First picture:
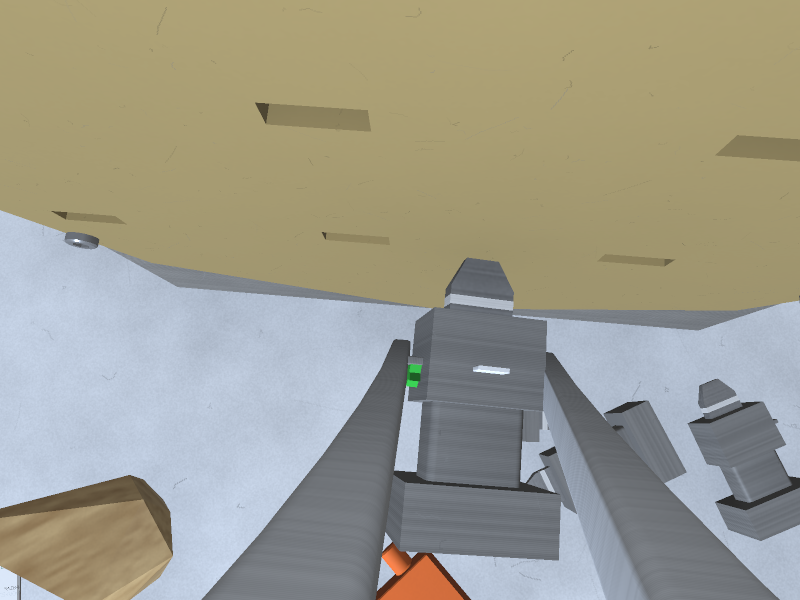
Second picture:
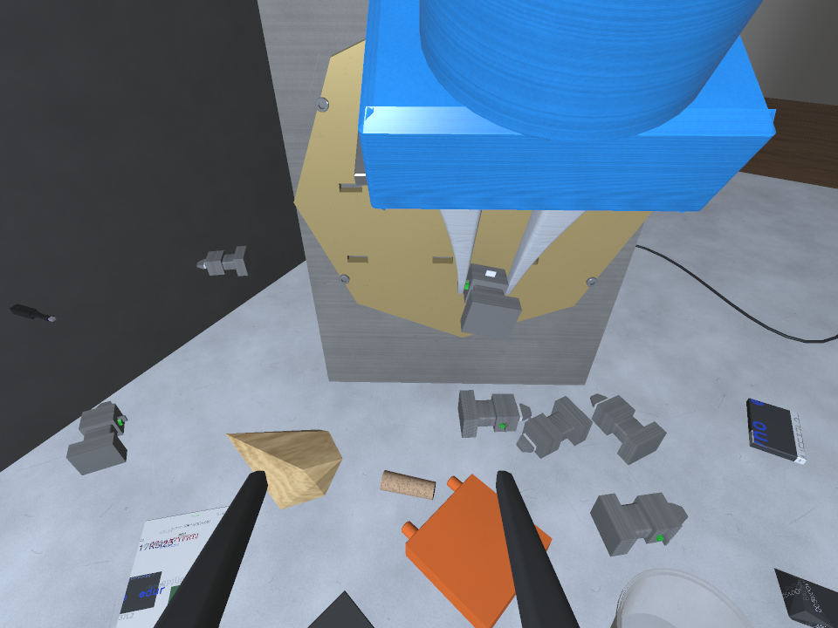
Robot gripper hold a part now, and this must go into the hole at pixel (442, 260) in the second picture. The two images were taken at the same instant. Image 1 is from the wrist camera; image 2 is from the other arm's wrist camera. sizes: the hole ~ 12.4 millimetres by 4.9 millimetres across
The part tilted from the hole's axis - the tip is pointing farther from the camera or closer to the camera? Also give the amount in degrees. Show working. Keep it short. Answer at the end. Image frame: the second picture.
If it were straight, the part would be seen about 34° from end-on
It's seen about 34° from end-on
Its tail end leans 34 - 34 = 0°
Answer: 0°

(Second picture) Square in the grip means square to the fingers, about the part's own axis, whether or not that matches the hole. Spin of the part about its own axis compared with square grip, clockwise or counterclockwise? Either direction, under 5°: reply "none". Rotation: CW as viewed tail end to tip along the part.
clockwise

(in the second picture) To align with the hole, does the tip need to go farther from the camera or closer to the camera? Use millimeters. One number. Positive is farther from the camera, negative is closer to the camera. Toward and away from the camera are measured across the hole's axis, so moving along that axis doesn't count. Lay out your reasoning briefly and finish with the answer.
The second picture: tip at [481, 267], hole at [442, 260]
The first picture: tip at [481, 261], hole at [356, 238]
Let g be the gap along the axis, d the offset away from the second picture's camera, and s the offset to the right in the second picture
s ≈ 23.0 mm
In the second picture it looks 5.5 mm out along the axis: 0.54 g + 0.84 d - 0.07 s = 5.5
In the first picture it looks 1.5 mm out along the axis: 0.96 g + 0.28 d - 0.08 s = 1.5
Solving: g = 1.2 mm, d = 7.7 mm
Answer: -7.7

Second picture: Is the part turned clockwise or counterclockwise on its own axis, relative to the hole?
clockwise
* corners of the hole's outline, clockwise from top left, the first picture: [321, 232], [388, 237], [390, 245], [325, 239]
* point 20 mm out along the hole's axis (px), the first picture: [344, 344]
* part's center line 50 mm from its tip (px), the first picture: [463, 536]
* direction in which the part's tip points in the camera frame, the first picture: [0.09, -0.98, 0.20]
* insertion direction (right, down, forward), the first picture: [0.09, -0.98, 0.20]
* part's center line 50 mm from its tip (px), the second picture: [490, 320]
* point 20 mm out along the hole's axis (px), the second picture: [443, 279]
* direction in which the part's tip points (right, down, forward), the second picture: [0.02, -0.64, 0.77]
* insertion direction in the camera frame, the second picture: [0.02, -0.64, 0.77]
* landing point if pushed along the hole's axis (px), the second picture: [481, 265]
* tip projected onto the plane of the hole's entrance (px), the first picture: [481, 254]

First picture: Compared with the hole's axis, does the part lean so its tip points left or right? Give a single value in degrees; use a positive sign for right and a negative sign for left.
0
